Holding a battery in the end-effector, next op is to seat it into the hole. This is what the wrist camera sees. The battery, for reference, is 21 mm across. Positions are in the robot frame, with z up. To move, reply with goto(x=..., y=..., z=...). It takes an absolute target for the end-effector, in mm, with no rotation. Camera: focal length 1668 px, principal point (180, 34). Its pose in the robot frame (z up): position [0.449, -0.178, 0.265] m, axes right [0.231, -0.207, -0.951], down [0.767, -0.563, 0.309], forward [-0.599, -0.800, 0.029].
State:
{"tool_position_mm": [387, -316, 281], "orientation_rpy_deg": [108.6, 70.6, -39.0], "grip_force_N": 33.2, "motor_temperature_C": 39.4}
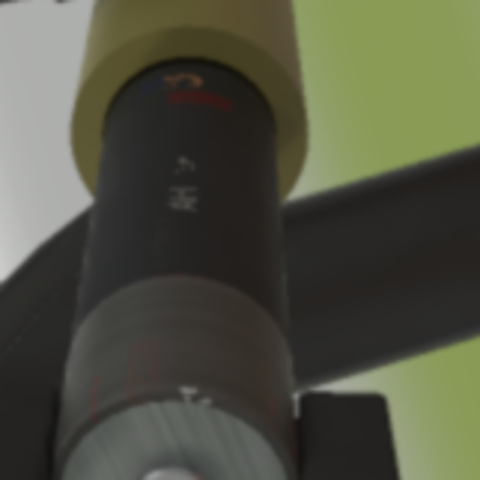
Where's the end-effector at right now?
[387, -316, 281]

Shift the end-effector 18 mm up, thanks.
goto(x=387, y=-316, z=299)
